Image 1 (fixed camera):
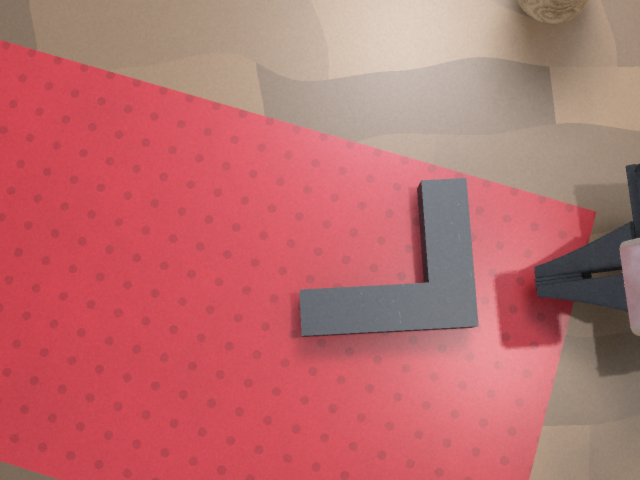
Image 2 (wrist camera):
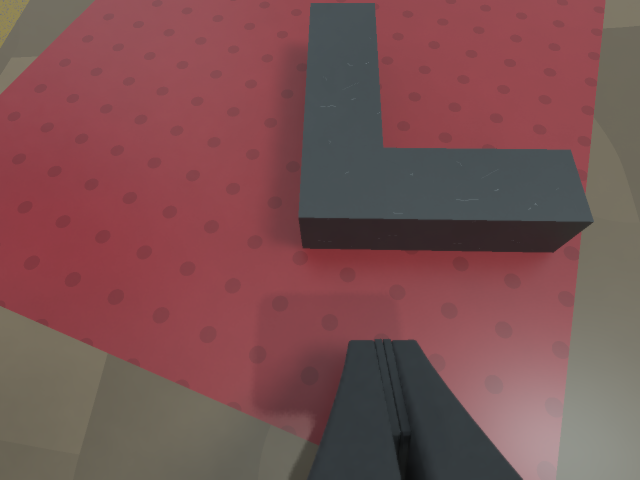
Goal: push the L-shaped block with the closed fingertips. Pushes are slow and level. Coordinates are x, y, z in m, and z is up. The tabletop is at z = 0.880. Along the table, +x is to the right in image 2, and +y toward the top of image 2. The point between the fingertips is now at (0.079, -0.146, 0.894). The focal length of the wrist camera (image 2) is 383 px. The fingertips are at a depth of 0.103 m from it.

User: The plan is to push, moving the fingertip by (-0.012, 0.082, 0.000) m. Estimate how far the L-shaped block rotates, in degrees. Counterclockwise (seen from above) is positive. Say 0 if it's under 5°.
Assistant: -20

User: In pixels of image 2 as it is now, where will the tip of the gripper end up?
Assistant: (333, 126)

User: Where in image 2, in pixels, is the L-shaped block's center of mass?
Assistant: (386, 145)

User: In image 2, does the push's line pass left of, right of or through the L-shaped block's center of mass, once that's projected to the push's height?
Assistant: Left of it

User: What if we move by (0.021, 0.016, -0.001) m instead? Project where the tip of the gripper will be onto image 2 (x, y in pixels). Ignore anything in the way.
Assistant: (449, 305)
